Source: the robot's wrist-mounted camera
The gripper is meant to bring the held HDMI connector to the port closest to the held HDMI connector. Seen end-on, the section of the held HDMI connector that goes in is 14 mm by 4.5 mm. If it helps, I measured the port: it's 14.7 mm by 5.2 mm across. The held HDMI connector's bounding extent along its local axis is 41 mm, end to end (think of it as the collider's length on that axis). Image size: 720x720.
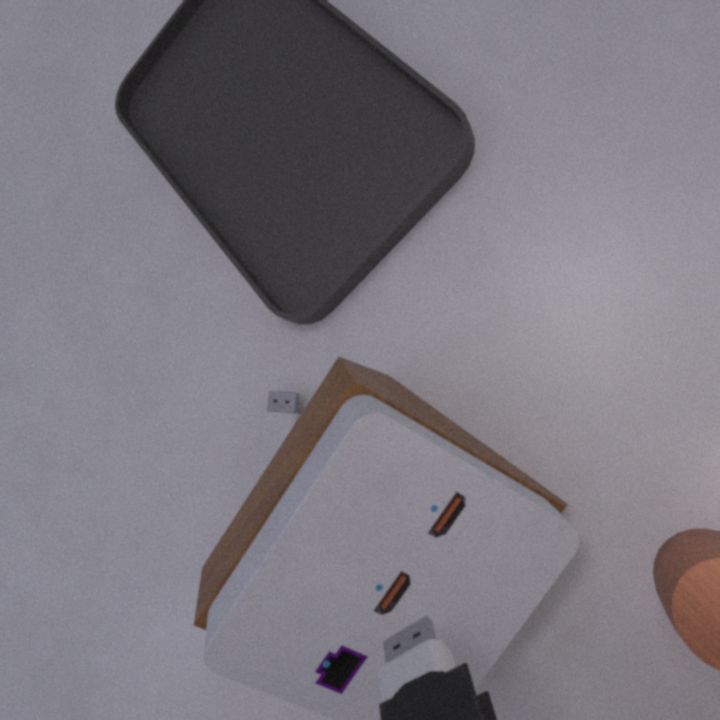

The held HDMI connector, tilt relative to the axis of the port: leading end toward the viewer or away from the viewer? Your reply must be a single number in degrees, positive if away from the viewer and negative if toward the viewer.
-5.9
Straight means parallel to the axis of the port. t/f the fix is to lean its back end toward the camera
true
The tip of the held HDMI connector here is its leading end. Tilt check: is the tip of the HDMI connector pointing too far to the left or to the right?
right
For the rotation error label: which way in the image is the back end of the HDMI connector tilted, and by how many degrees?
Left, 8.5°
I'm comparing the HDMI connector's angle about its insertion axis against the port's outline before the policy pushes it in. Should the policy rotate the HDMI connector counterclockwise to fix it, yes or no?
Yes.
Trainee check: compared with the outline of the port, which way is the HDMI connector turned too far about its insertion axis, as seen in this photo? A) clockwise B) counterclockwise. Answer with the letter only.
A
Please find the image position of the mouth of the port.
(394, 594)
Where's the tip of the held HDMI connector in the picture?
(409, 632)
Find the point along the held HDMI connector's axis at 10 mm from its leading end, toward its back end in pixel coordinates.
(415, 665)
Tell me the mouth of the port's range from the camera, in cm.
17.6 cm
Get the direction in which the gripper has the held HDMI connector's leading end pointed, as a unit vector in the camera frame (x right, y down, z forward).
[-0.07, -0.38, 0.92]
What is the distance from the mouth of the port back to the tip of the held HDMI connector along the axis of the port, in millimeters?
15.6 mm
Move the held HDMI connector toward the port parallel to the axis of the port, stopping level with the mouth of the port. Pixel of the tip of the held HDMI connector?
(394, 594)
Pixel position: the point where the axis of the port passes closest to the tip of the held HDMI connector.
(408, 632)
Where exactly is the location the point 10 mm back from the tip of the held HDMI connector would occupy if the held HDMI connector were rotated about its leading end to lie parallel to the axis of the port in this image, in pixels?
(419, 660)
